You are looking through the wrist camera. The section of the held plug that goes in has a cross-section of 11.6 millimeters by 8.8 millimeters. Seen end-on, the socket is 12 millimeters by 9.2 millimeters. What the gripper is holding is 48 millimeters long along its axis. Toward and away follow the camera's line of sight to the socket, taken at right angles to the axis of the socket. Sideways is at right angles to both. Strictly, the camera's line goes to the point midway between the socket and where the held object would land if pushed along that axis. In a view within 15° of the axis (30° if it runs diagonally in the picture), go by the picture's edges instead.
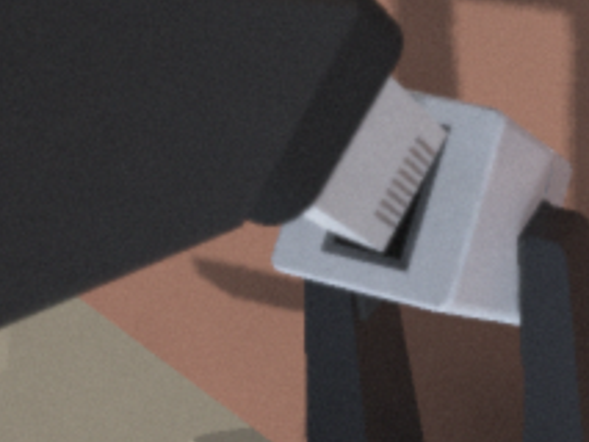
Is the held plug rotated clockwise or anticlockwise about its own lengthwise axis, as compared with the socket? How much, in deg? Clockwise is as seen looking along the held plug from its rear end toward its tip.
8° clockwise
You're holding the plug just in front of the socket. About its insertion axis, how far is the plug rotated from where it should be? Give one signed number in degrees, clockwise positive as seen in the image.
+8°
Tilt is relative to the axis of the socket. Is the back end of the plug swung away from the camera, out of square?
Yes
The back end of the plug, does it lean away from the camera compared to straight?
Yes
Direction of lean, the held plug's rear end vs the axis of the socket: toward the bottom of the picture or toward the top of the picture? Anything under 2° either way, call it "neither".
up
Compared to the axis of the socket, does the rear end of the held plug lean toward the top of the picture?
yes
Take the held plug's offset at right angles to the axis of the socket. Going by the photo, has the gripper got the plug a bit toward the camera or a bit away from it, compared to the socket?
A bit toward the camera, 2.1 mm.
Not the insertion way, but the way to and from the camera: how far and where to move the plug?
2.1 mm farther from the camera
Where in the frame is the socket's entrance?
[386, 188]
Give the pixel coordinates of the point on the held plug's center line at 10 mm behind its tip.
[327, 133]
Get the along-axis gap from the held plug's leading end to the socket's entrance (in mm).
4.6
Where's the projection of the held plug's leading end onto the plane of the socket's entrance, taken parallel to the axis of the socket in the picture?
[408, 190]
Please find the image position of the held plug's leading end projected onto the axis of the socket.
[363, 178]
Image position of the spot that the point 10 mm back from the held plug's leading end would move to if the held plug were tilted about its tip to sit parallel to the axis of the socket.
[329, 156]
